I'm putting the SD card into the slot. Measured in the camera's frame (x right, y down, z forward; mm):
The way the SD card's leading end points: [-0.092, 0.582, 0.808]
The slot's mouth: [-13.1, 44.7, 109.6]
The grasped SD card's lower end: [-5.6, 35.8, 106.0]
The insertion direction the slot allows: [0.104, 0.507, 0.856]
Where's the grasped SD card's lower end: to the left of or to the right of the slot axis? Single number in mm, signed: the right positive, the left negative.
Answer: 8.2
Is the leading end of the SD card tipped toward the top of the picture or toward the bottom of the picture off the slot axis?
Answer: down
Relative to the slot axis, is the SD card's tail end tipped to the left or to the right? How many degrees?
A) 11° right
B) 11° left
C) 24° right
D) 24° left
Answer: A
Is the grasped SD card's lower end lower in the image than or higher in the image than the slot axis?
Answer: higher
